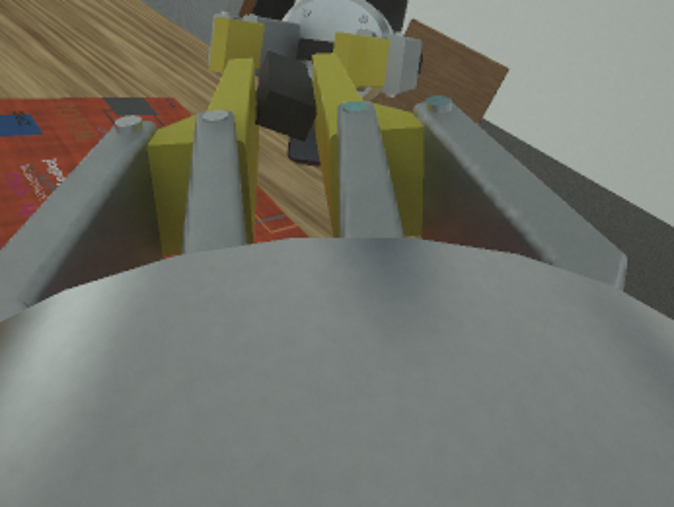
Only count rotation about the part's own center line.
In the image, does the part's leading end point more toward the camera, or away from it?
away
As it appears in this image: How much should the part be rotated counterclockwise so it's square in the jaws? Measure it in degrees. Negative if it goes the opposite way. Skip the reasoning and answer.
25
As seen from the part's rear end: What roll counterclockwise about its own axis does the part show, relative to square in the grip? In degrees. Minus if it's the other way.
-25
